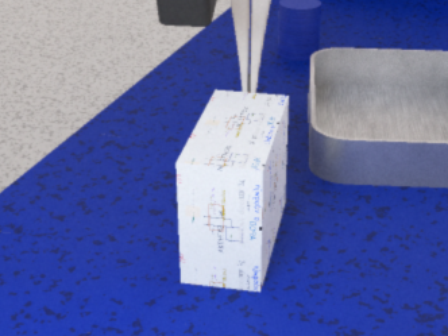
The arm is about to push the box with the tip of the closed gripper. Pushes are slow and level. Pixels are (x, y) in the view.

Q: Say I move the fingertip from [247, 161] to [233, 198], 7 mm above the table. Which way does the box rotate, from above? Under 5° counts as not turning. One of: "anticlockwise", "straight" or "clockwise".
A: straight
